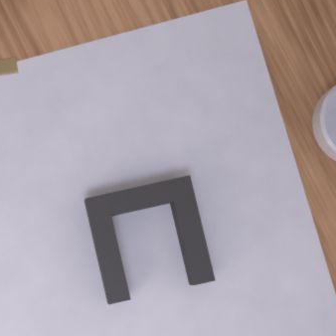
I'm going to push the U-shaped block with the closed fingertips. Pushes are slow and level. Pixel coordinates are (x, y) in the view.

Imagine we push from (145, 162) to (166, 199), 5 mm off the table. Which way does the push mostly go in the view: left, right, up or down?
down

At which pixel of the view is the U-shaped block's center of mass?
(146, 230)

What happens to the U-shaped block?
It slides, and turns clockwise by about 15° (seen from above).
